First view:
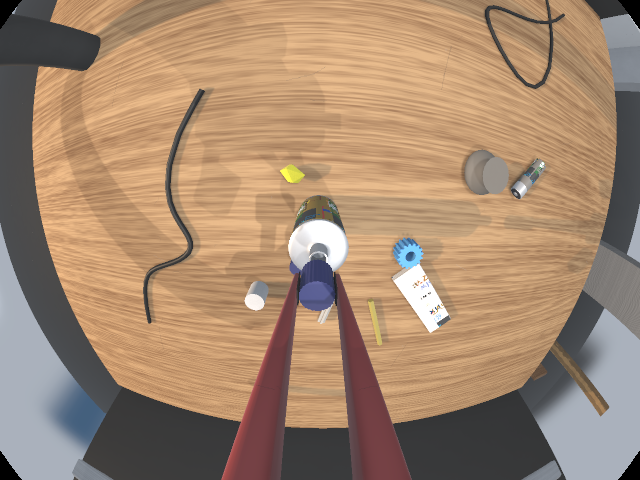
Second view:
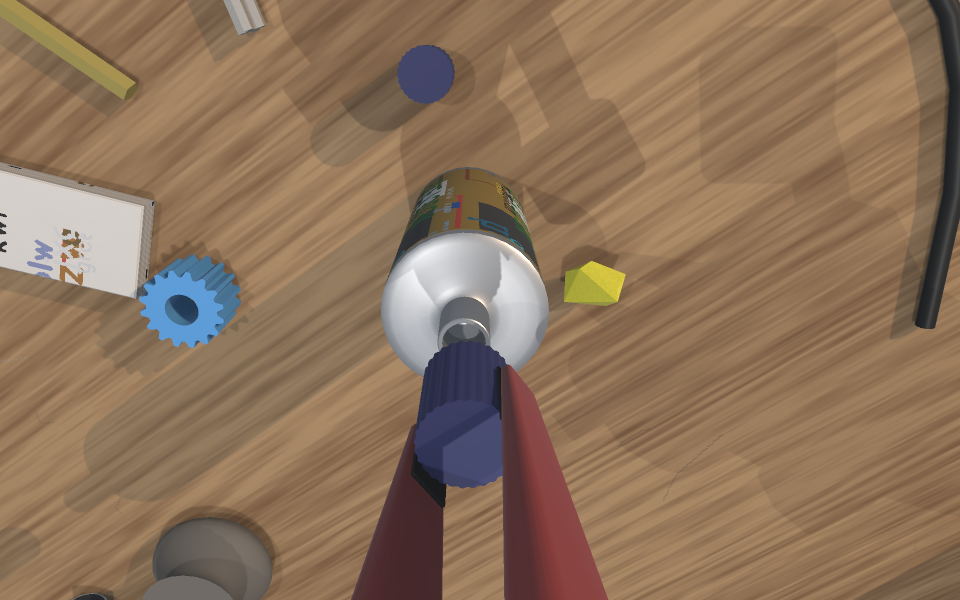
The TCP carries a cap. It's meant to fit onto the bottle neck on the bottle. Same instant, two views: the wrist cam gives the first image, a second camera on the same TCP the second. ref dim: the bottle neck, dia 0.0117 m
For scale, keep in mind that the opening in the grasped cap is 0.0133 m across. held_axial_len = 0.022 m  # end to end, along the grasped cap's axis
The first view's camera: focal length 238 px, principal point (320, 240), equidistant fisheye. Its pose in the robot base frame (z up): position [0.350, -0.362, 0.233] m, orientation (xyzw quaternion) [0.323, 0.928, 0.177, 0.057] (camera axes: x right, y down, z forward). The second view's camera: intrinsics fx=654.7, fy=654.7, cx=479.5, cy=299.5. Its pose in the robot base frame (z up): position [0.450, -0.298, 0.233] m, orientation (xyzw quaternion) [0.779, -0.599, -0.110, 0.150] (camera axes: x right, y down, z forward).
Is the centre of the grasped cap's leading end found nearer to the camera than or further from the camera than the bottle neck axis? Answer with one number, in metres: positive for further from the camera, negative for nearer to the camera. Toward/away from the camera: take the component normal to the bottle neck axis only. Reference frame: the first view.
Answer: -0.0004
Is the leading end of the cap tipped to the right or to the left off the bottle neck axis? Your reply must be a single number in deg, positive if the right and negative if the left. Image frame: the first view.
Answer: 0
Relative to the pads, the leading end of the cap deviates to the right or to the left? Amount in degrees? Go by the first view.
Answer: 0°
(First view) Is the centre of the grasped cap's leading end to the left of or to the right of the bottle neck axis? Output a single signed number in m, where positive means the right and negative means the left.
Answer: -0.0009
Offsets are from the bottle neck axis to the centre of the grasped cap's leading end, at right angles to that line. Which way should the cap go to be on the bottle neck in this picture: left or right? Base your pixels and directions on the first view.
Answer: right
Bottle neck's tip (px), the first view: (318, 260)
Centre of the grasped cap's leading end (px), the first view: (317, 273)
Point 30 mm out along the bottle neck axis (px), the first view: (318, 286)
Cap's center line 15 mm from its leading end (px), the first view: (317, 288)
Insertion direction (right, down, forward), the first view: [-0.01, -0.37, 0.93]
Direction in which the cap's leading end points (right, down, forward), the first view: [-0.01, -0.37, 0.93]
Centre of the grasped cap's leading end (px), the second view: (467, 380)
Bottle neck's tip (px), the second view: (464, 343)
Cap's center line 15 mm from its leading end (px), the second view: (466, 422)
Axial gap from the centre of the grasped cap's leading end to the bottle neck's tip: 0.0175 m
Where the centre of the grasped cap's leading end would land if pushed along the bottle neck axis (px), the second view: (468, 342)
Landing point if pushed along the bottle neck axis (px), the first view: (317, 259)
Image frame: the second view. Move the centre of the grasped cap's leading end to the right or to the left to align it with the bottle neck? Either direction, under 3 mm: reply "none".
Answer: none
